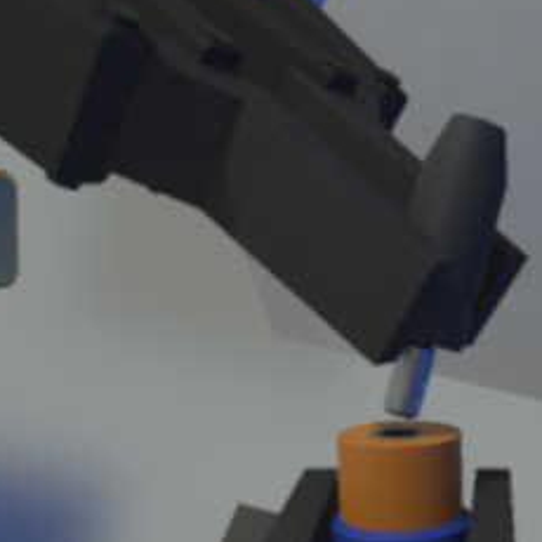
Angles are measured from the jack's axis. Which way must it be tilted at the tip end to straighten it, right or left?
right

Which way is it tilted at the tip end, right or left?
left

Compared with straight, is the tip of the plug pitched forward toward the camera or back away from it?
The tip is pitched forward toward the camera.

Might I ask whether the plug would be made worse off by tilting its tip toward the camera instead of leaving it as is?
Yes

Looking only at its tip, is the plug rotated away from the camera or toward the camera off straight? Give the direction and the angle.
Toward the camera, 4.9°
